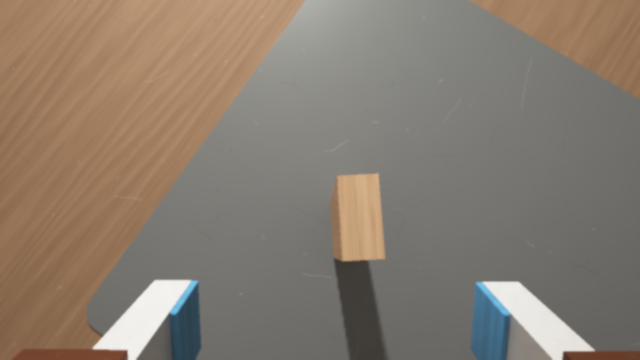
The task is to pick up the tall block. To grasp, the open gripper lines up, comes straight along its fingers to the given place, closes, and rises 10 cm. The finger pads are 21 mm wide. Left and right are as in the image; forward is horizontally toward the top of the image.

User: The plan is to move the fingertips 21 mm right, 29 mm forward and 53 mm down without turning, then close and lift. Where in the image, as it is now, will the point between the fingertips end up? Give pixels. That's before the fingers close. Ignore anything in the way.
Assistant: [378, 225]

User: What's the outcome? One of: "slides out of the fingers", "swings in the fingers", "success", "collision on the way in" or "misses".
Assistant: success

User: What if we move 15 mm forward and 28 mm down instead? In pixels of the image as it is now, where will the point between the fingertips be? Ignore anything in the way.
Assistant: [332, 262]

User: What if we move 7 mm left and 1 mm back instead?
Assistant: [312, 317]
